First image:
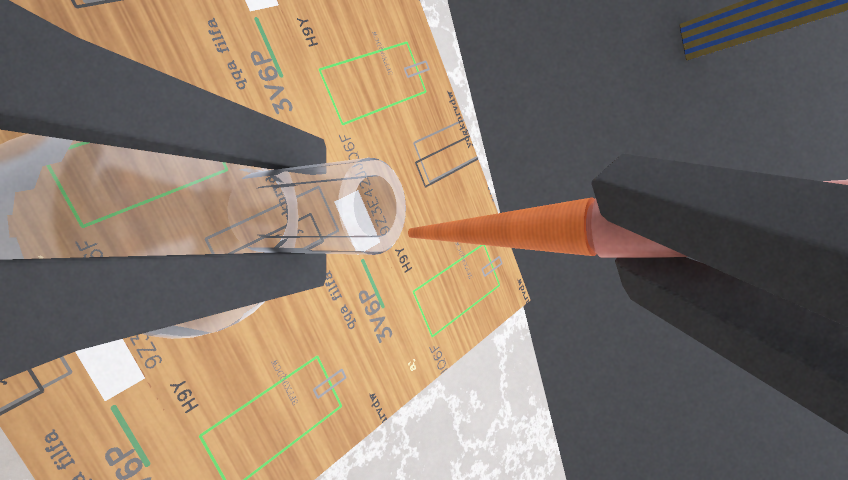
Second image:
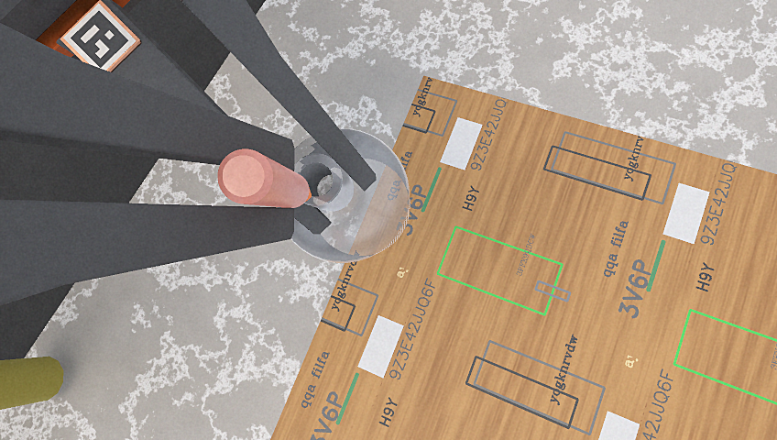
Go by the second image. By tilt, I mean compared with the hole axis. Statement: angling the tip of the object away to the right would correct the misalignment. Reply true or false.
true
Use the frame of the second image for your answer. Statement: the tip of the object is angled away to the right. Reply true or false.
false
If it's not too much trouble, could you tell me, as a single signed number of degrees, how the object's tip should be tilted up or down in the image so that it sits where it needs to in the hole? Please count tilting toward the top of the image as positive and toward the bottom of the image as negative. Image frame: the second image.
-2°
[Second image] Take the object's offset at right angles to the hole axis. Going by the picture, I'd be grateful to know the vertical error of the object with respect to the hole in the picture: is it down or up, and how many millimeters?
Down, 5 mm
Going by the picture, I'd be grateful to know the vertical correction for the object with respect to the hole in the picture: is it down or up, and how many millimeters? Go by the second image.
Up, 5 mm
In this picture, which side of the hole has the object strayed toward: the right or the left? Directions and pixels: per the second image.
It has strayed toward the left.
